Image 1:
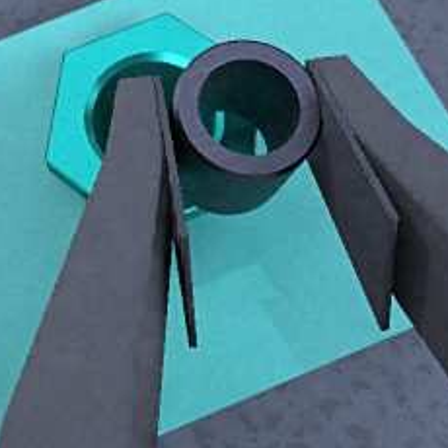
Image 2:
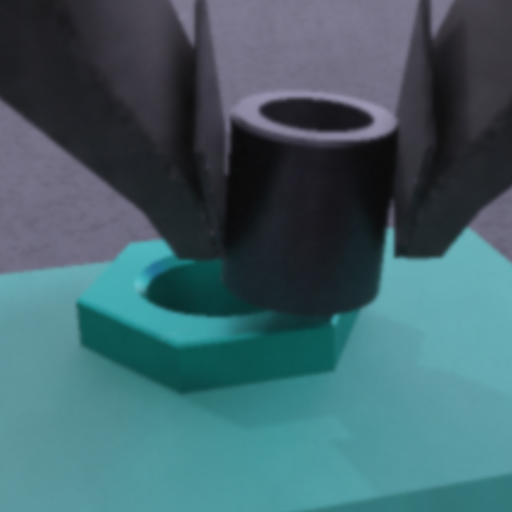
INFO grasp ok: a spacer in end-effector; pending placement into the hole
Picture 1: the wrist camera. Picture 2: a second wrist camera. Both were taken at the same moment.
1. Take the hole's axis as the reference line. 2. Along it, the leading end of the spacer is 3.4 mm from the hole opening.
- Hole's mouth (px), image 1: [153, 115]
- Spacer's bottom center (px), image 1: [223, 152]
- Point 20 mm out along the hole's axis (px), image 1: [151, 64]
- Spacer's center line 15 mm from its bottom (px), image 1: [241, 119]
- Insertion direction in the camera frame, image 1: [0.09, 0.38, 0.92]
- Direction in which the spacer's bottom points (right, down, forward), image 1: [0.01, 0.38, 0.93]
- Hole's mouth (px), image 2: [223, 279]
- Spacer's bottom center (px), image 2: [300, 280]
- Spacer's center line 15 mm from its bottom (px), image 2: [312, 158]
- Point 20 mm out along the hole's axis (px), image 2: [217, 122]
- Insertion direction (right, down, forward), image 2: [0.00, 0.87, 0.49]
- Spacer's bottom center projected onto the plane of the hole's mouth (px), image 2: [300, 306]
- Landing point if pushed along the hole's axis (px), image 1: [222, 159]
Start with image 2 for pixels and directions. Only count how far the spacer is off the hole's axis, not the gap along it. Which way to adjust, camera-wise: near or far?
Far.
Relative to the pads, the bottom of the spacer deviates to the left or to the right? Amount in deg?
Left, 5°
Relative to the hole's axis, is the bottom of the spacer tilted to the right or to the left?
Left
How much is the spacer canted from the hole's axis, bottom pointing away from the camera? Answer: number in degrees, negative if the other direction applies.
1
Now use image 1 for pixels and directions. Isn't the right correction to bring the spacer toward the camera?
No
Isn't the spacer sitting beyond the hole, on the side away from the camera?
No
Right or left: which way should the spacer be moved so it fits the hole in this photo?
left
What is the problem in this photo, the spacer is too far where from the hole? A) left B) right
B
